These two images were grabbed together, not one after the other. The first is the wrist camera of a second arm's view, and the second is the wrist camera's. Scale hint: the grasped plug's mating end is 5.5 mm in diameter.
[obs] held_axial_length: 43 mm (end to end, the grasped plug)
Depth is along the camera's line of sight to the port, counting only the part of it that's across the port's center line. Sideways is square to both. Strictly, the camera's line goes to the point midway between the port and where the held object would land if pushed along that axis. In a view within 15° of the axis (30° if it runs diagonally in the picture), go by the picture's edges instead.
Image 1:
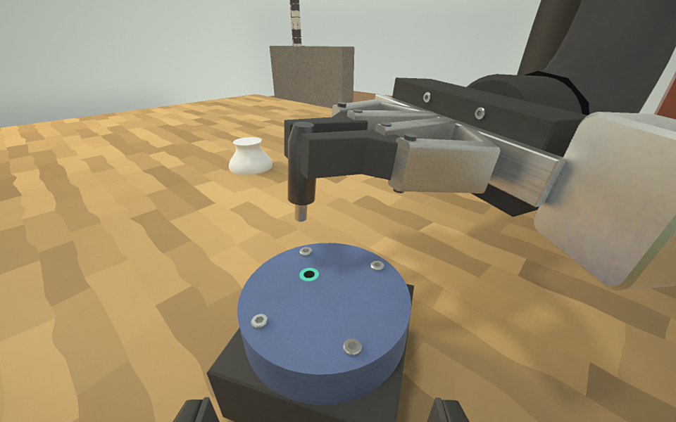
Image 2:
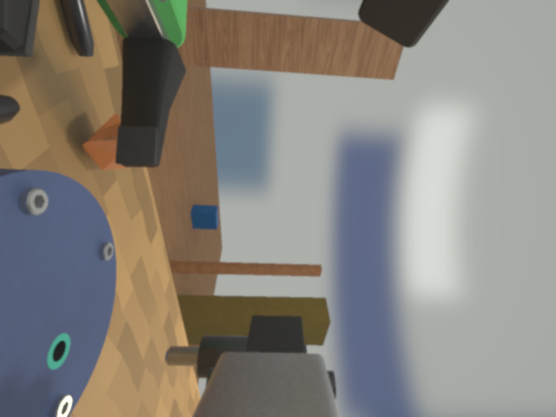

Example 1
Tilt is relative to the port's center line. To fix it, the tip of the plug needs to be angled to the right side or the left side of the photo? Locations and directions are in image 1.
It needs to be angled to the right side.

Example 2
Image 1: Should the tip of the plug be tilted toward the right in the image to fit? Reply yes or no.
yes

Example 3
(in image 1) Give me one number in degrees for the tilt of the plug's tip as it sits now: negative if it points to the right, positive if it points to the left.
+5°

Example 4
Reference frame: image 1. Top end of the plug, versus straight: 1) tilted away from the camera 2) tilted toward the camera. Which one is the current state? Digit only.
2

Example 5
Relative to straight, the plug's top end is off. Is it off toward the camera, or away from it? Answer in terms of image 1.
toward

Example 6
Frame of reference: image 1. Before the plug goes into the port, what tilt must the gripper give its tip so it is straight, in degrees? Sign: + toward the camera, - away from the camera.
+2°

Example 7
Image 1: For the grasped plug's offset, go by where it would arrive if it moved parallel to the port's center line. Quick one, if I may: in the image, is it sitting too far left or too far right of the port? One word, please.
left

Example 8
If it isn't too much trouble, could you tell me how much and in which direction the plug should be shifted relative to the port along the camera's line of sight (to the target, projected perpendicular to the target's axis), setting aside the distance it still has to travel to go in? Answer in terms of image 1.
2.3 mm toward the camera

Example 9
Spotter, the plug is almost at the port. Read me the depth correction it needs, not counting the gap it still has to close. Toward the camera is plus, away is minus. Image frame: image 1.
+2.3 mm

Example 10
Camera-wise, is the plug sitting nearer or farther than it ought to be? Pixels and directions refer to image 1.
farther
